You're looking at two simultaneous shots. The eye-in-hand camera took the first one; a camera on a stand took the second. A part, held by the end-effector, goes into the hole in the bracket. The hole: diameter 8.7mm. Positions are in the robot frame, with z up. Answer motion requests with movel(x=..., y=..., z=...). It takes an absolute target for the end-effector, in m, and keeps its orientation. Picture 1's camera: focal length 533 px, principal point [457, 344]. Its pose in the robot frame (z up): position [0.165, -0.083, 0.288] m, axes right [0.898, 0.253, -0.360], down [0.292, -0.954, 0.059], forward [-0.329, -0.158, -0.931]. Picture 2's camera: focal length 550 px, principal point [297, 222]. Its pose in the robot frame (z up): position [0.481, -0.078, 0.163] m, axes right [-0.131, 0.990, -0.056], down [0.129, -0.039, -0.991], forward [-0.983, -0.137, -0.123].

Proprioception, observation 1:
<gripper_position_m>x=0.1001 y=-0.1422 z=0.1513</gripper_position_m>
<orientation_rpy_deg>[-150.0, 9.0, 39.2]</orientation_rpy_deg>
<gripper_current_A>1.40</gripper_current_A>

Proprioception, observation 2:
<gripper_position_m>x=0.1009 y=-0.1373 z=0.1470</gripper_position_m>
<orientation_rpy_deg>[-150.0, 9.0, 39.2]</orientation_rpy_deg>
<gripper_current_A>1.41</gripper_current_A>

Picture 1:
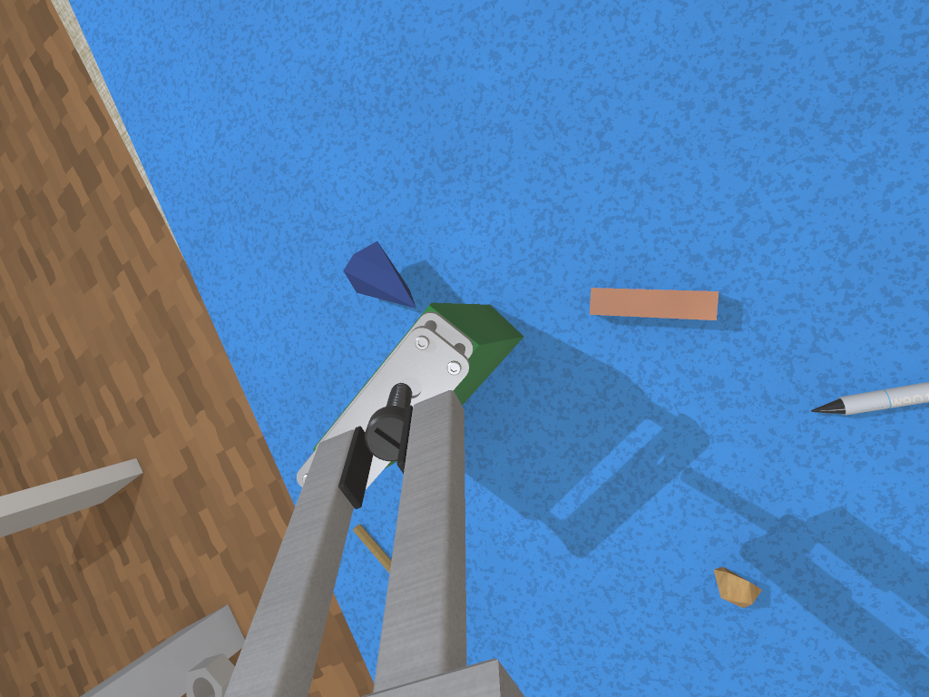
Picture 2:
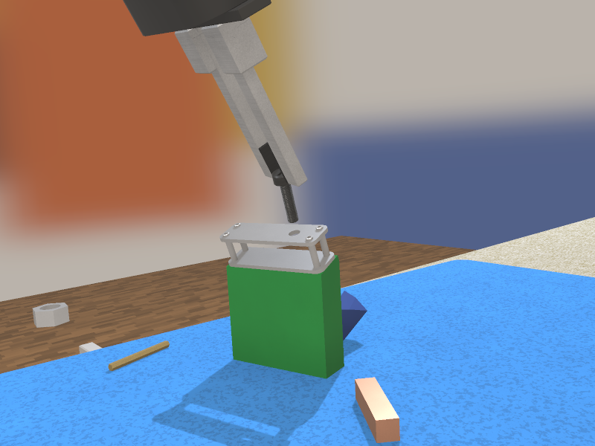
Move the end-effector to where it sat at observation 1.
movel(x=0.1001, y=-0.1422, z=0.1513)
